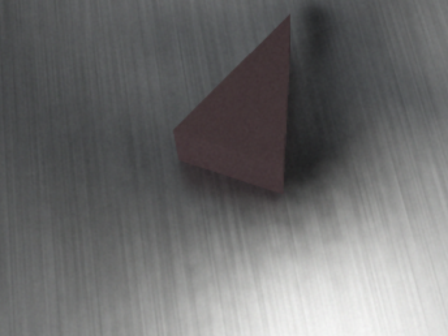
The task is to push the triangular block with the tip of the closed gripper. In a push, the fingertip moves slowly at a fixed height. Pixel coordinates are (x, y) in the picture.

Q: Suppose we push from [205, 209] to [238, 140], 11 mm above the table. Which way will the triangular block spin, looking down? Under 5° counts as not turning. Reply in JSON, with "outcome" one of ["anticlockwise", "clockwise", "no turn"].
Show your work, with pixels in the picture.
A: In the picture, it goes mostly up.
The center of mass is at [250, 116]. Projected to the push's height, it's at [250, 111].
The push's line passes through the center of mass.
Pushing up, through the center of mass, slides it with almost no turn.
Answer: {"outcome": "no turn"}
